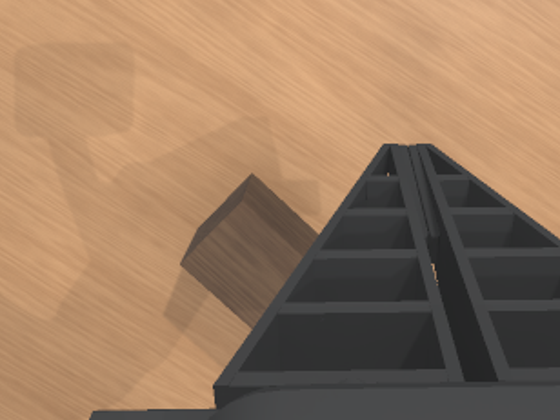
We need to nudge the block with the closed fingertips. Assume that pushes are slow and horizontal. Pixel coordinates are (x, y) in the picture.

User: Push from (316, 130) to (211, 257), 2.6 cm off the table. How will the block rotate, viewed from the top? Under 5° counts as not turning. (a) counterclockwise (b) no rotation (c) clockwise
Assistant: a
